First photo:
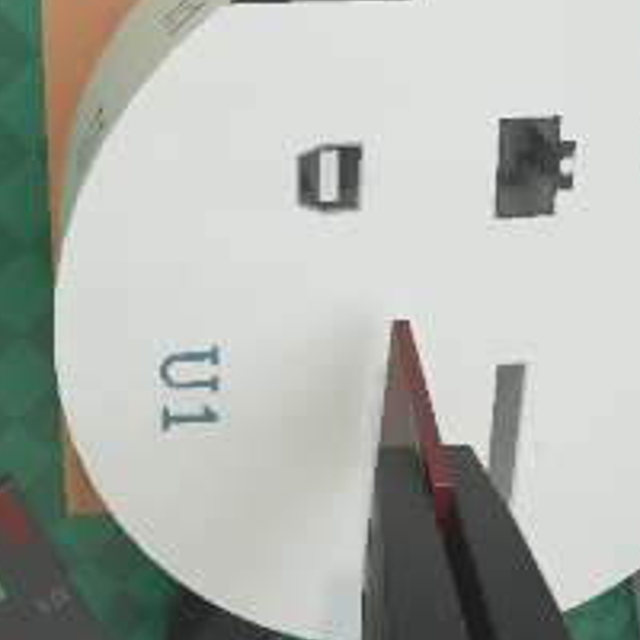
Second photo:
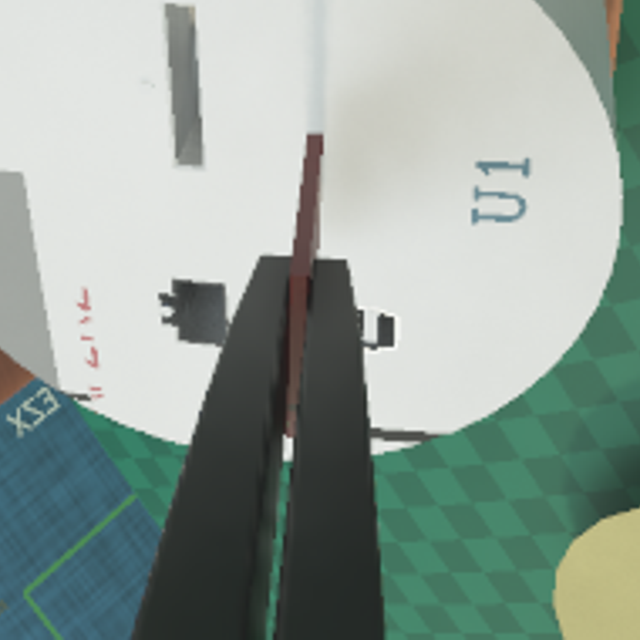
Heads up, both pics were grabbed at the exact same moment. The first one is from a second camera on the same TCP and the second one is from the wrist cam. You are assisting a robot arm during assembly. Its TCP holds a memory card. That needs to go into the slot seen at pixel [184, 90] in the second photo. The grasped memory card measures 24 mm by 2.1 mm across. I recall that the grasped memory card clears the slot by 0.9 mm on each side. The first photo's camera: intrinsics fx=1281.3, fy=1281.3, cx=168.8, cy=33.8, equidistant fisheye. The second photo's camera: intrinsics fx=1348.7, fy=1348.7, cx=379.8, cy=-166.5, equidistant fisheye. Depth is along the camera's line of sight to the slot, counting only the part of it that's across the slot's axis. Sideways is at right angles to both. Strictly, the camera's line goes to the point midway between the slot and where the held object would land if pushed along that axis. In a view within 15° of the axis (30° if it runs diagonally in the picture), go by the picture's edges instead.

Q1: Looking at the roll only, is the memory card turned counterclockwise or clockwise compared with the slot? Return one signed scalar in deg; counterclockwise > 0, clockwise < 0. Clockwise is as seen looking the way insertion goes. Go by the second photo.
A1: -2

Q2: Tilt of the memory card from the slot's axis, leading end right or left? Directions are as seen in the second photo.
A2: left

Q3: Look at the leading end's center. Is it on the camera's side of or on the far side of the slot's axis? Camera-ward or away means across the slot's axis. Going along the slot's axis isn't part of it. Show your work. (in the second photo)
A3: The second photo: leading end at (312, 211), slot at (184, 90)
The first photo: leading end at (391, 401), slot at (504, 449)
Let g be the gap along the axis, d the offset away from the second photo's camera, and s the offset to the right in the second photo
s ≈ 21.0 mm
In the second photo it looks 8.5 mm out along the axis: 0.59 g + 0.8 d - 0.08 s = 8.5
In the first photo it looks -12.5 mm out along the axis: 0.59 g - 0.56 d - 0.59 s = -12.5
Solving: g = 7.0 mm, d = 7.6 mm
So: far side

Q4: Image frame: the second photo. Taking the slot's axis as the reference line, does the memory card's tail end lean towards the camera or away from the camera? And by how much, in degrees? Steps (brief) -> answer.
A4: If it were straight, the memory card would be seen about 39° from end-on
It's seen about 32° from end-on
Its tail end leans 39 - 32 = 7° towards the camera, so its leading end points away from the camera
So: 7 degrees towards

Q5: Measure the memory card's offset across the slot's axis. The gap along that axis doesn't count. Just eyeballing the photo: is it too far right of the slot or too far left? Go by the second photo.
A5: It's too far right.

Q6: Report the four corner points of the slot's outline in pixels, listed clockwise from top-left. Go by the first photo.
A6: (498, 367), (526, 364), (508, 525), (482, 528)

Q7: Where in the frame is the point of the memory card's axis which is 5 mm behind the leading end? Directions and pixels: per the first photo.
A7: (396, 424)

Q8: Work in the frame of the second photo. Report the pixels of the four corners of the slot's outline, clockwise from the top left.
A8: (164, 5), (194, 7), (203, 169), (175, 166)

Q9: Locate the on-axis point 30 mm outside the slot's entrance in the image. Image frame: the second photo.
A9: (126, 230)

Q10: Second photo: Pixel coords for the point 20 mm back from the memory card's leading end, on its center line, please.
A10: (303, 299)

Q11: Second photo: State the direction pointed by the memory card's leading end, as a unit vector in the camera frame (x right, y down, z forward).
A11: [0.01, -0.28, 0.96]

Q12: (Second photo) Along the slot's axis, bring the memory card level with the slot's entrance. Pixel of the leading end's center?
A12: (319, 180)

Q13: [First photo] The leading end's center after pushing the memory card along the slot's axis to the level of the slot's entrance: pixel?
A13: (379, 376)

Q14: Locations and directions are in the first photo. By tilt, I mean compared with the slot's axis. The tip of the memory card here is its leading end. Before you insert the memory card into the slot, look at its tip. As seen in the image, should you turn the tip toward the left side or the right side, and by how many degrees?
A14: The left side, 7 degrees

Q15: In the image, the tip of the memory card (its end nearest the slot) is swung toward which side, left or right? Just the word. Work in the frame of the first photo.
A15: right
